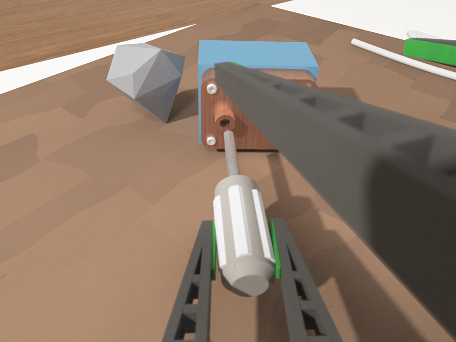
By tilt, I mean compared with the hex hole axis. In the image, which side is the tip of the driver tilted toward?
Left
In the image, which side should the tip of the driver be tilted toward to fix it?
Right
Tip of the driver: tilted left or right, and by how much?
Left by 2°
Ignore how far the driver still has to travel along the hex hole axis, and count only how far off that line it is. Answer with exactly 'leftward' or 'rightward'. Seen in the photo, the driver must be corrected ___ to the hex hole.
leftward
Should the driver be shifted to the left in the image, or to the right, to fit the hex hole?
It should be shifted to the left.
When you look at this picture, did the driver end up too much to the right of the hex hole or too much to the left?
right
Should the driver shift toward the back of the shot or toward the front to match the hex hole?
Toward the back
